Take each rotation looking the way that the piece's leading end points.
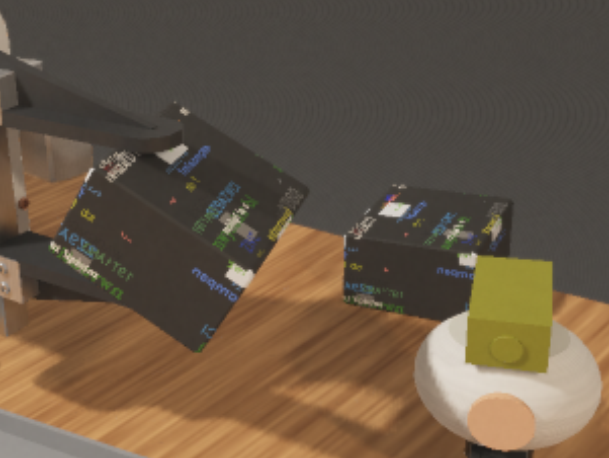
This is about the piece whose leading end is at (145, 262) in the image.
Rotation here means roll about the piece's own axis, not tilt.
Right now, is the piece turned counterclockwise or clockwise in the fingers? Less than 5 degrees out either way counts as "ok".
Counterclockwise
